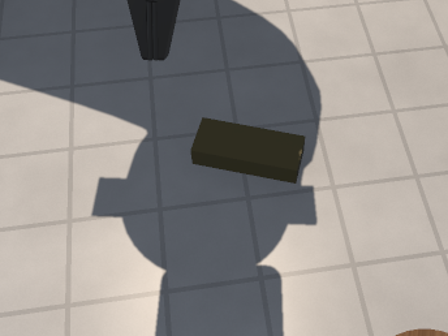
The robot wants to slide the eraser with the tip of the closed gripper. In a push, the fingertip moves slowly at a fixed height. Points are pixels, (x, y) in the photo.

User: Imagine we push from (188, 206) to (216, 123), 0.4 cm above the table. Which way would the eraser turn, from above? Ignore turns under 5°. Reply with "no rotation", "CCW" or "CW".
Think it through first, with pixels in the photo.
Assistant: In the photo, it goes mostly up.
The center of mass is at (248, 150).
The push's line passes left of the center of mass.
Pushing up, left of the center of mass, turns it clockwise.
Answer: CW
